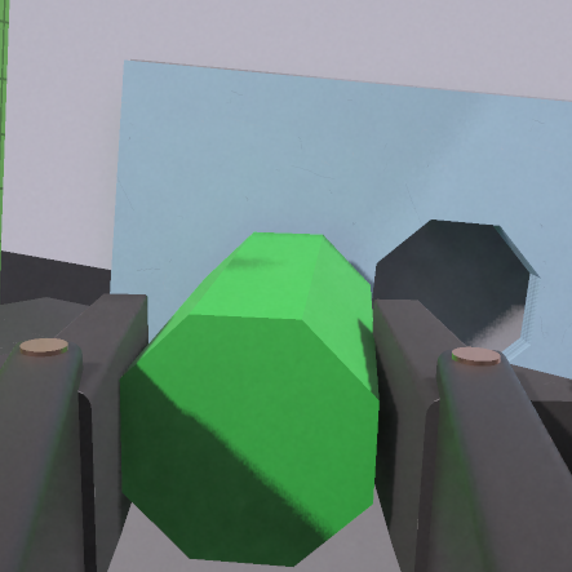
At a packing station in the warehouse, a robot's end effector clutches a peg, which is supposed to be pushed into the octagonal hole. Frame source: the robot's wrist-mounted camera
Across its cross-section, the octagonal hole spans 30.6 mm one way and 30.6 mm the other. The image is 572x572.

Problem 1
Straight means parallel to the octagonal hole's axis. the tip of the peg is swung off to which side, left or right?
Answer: right
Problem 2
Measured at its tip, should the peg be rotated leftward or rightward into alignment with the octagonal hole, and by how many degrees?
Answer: Leftward, 6°
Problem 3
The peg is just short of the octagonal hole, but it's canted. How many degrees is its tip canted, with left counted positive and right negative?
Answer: -6°
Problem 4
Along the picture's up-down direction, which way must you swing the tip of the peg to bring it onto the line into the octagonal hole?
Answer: Downward
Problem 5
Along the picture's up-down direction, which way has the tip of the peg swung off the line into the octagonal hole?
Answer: Upward
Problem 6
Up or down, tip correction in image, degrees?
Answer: Down 3°
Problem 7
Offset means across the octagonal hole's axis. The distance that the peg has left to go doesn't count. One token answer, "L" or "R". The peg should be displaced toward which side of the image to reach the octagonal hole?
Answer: R
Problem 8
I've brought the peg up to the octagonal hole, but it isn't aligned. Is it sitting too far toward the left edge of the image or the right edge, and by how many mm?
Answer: The left edge, 31.3 mm
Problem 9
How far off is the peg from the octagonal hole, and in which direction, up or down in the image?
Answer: 1.1 mm down
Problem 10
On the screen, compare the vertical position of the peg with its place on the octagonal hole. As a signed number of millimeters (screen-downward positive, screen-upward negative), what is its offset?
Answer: +1.1 mm
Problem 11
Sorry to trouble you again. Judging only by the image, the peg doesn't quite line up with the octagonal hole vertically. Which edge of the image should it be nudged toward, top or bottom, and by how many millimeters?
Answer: Top, 1.1 mm
